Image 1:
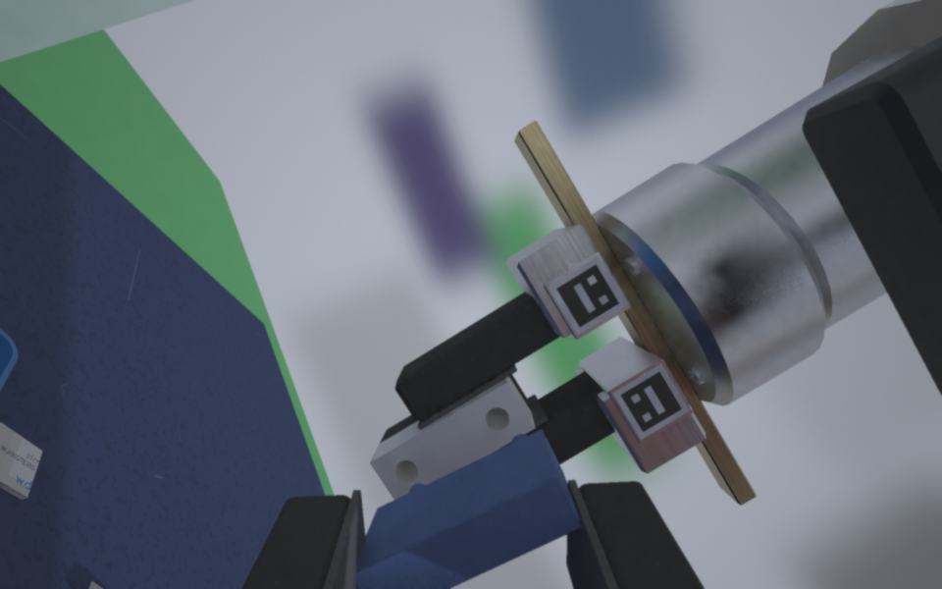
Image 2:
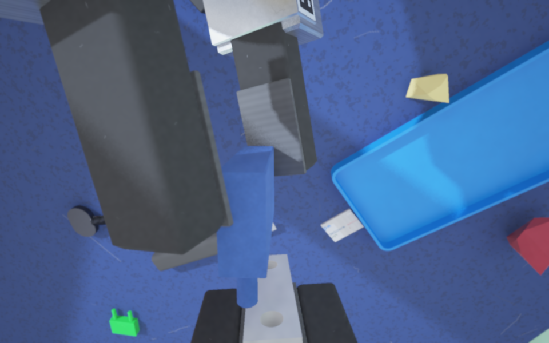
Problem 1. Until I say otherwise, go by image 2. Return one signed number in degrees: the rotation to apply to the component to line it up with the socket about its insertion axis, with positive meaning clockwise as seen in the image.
-5
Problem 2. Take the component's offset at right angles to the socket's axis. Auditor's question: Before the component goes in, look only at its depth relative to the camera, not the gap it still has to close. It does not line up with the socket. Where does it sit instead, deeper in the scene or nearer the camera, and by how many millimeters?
Nearer the camera, 3.3 mm
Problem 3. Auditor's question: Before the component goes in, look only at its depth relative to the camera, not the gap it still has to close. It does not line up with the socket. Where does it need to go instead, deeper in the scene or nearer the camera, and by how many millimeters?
Deeper in the scene, 3.3 mm
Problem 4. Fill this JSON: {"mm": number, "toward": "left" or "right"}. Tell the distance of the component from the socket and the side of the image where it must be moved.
{"mm": 4.9, "toward": "right"}
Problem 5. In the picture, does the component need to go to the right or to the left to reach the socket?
It needs to go to the right.
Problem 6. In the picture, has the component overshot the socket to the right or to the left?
It has overshot to the left.
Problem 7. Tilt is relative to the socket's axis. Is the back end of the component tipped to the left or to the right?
right
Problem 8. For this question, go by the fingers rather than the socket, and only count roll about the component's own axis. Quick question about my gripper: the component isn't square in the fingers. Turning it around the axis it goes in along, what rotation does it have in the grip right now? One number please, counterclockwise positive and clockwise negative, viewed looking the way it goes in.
25°
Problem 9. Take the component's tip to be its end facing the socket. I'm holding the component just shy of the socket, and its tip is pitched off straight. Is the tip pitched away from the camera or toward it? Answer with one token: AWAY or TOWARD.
AWAY
